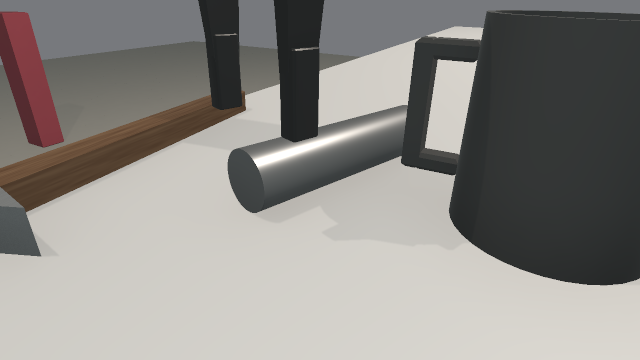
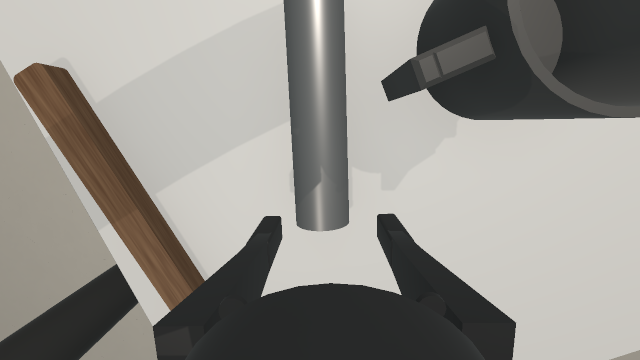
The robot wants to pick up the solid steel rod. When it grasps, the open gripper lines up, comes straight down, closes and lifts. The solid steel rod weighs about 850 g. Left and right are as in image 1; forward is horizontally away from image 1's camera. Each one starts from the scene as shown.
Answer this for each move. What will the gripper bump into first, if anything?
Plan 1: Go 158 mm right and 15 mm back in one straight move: The mug
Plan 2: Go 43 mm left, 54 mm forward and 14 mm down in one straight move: Nothing
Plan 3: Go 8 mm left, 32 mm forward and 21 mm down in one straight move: The solid steel rod
